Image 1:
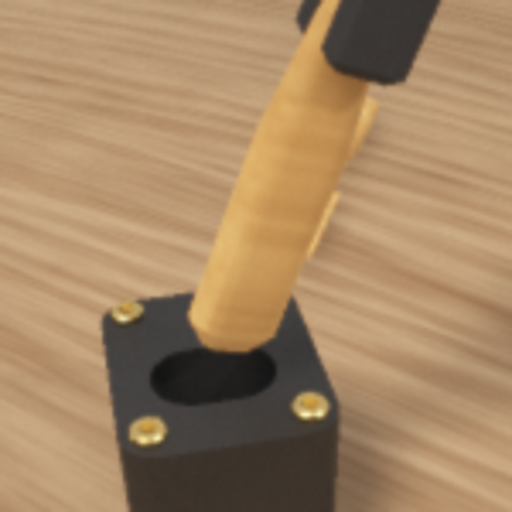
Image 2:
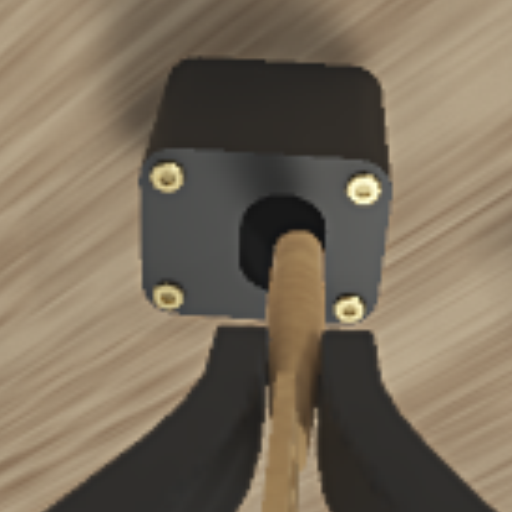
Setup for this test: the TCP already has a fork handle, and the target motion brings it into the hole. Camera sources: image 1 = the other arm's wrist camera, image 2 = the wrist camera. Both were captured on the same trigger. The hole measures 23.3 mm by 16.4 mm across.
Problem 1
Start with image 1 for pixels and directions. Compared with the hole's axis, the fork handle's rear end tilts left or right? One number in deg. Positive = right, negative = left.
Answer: 21
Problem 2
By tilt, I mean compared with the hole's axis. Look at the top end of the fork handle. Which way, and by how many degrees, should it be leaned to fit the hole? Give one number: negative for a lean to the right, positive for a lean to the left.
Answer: +21°
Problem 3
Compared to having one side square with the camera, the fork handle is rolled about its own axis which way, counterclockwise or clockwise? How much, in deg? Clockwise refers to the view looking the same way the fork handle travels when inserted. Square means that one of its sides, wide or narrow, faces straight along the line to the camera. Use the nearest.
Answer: Counterclockwise, 28 degrees
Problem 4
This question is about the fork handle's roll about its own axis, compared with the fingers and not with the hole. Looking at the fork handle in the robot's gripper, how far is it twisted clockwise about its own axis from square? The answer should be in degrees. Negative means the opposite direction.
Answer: -5
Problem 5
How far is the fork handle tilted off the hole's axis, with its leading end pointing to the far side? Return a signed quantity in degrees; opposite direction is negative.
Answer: -4
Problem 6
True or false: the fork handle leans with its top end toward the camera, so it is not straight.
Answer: False
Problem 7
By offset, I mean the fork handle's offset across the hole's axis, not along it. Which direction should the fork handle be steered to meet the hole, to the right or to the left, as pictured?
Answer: It should be steered to the left.
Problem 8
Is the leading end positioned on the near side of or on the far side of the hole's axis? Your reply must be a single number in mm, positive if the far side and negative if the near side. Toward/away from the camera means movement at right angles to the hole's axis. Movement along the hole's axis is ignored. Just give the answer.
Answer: -3.3
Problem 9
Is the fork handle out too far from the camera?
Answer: No
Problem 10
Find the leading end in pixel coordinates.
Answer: [225, 341]
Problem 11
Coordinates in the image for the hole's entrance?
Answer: [213, 373]
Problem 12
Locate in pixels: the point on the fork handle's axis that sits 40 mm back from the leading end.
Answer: [306, 133]
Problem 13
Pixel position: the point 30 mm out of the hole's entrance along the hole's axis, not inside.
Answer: [204, 230]
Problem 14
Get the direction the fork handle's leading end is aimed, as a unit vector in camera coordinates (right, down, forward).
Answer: [-0.33, 0.75, 0.57]
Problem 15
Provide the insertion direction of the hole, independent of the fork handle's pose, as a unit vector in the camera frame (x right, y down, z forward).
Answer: [0.01, 0.73, 0.68]
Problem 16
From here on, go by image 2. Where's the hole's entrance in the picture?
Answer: [281, 245]
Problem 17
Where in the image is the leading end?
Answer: [299, 267]
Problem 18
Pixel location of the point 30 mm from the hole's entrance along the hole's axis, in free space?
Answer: [274, 347]
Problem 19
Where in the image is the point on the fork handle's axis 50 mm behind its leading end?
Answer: [294, 364]
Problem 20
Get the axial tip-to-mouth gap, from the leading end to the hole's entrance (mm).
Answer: 9.4 mm
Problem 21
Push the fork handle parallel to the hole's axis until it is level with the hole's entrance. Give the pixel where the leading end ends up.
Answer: [301, 238]
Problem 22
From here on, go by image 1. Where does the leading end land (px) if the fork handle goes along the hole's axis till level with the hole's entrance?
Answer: [227, 384]
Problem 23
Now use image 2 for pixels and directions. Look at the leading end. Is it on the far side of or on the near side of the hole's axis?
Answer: Near side
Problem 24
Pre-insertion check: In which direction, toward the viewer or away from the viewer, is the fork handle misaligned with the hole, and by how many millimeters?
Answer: Toward the viewer, 1.9 mm
